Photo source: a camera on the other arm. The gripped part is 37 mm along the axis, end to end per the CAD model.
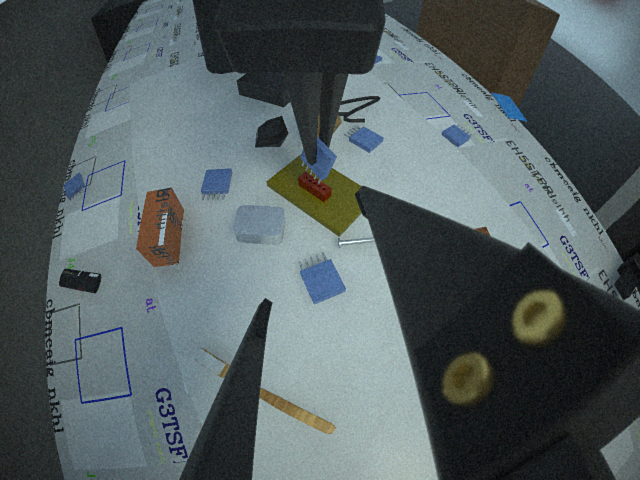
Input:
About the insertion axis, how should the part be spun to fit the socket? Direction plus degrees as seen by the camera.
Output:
CCW 6°
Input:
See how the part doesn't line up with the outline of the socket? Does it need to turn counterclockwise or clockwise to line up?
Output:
counterclockwise
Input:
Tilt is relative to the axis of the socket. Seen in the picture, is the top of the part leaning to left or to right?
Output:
right
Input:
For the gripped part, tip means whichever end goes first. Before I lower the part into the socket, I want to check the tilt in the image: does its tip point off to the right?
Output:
No
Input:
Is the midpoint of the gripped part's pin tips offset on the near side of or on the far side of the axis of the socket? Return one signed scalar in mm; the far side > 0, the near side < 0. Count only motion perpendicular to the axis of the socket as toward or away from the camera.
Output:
-3.7
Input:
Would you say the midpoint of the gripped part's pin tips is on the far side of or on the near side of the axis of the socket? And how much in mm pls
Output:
Near side, 3.7 mm
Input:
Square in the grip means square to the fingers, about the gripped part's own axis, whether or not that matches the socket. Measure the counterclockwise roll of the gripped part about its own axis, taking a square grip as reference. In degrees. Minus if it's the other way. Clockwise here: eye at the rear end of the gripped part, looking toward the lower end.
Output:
-7
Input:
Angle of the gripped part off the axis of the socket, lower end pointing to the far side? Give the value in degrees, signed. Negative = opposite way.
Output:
7
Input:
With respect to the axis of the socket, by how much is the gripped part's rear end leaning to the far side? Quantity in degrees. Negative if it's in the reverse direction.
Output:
-7
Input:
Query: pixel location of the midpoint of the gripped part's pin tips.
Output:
(310, 173)
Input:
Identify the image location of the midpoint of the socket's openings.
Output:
(314, 183)
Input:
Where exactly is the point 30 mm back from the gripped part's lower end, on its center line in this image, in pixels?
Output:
(320, 151)
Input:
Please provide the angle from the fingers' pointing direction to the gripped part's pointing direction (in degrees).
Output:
15°
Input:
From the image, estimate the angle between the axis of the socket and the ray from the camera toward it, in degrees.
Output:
41°
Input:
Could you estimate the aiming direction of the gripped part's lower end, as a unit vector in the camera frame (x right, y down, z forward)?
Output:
[-0.25, 0.38, 0.89]
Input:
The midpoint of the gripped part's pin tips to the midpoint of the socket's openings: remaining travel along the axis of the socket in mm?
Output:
15.8 mm
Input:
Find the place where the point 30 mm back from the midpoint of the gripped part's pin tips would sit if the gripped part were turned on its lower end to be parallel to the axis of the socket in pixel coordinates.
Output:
(310, 147)
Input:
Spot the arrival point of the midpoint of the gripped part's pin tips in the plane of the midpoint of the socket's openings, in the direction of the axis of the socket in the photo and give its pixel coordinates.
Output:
(310, 186)
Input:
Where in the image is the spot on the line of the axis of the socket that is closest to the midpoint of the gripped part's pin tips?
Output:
(314, 170)
